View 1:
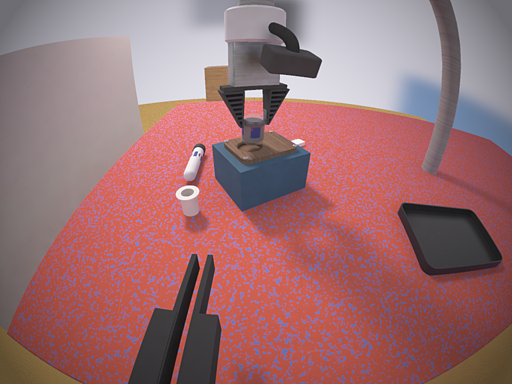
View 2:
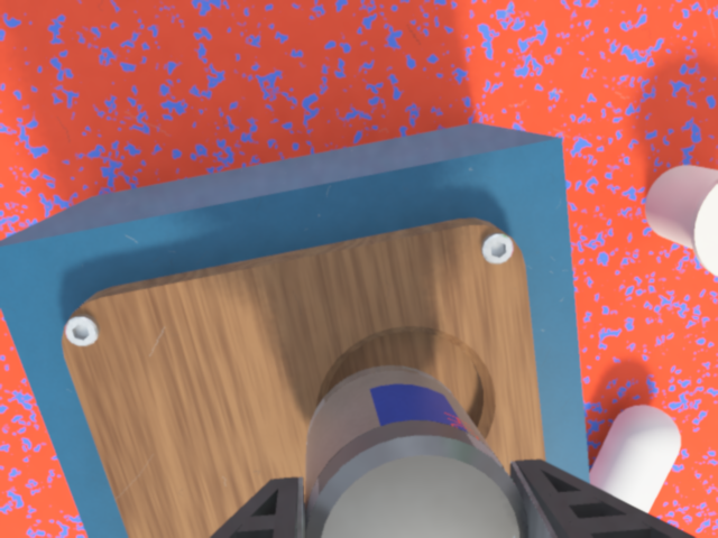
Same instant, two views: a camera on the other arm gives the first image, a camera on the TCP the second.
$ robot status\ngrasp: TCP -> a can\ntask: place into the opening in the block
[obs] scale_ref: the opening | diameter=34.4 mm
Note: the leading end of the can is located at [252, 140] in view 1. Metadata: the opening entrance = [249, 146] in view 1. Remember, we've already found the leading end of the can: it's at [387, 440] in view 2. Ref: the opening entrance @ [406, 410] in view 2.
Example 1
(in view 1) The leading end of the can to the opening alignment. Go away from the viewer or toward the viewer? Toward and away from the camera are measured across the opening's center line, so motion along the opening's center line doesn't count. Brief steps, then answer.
View 1: leading end at [252, 140], opening at [249, 146]
View 2: leading end at [387, 440], opening at [406, 410]
Let g be the gap along the axis, d the offset away from view 1's camera, and s the offset to the right in view 1
s ≈ 4.1 mm
In view 1 it looks 8.5 mm out along the axis: 0.91 g + 0.42 d = 8.5
In view 2 it looks -5.5 mm across the axis (right is positive): -0.58 d - 0.81 s = -5.5
Solving: g = 7.6 mm, d = 3.8 mm
=> Toward

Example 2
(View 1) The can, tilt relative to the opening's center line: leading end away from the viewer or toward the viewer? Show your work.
If it were straight, the can would be seen about 67° from end-on
It's seen about 59° from end-on
Its back end leans 67 - 59 = 8° toward the viewer, so its leading end points away from the viewer
=> Away

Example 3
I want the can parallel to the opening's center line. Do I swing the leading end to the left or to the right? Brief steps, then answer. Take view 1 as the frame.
Leading end at [252, 140]
30 mm back along its center line: [253, 122]
If it were straight, that would be at [252, 120]
The difference has a component of 1.0 px to the right
At about 0.72 px/mm, that's 1.0 / 0.72 = 1.4 mm
Its back end leans asin(1.4 / 30) = 3° that way, so its leading end points to the left
=> Right

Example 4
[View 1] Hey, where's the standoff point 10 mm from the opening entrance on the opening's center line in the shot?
[249, 139]

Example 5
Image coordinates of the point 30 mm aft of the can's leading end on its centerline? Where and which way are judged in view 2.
[412, 523]

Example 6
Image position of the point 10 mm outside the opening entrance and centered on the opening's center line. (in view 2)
[414, 436]

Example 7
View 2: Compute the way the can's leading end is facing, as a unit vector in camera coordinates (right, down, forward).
[-0.08, -0.14, 0.99]

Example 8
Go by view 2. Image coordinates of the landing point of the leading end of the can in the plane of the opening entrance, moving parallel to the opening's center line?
[382, 420]

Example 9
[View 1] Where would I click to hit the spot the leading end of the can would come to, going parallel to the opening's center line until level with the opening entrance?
[252, 145]
